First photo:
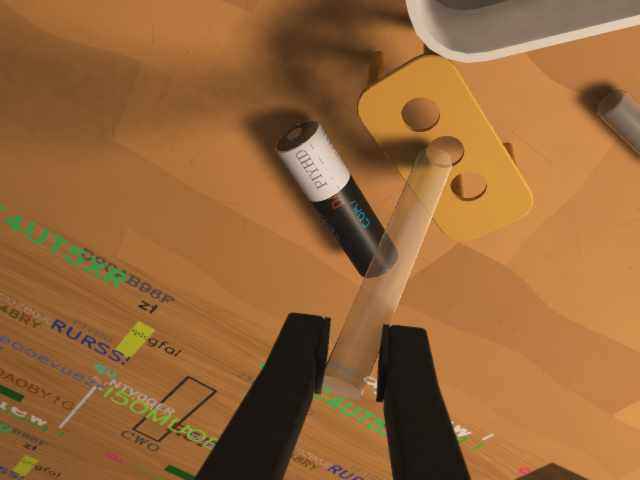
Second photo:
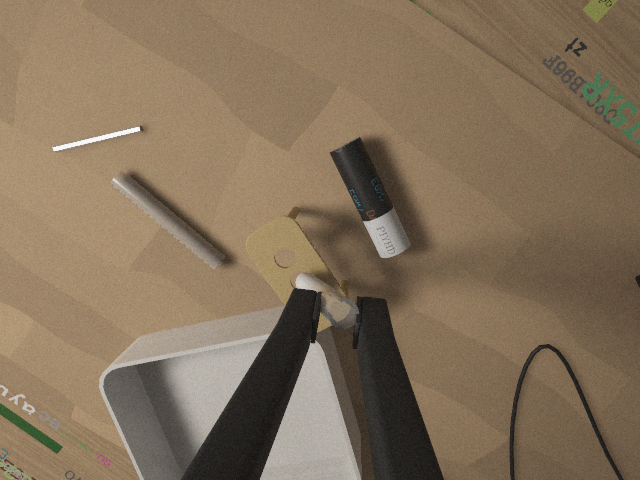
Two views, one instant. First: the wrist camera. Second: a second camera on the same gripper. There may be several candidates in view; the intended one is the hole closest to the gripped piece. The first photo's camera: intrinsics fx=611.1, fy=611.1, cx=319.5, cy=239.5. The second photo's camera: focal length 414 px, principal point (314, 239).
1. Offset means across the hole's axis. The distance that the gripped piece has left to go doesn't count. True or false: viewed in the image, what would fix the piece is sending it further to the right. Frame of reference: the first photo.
True
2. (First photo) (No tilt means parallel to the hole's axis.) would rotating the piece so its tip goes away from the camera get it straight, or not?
yes
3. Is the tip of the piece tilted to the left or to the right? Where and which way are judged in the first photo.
The tip is tilted to the right.
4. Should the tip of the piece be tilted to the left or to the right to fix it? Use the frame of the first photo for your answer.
The tip should be tilted to the left.
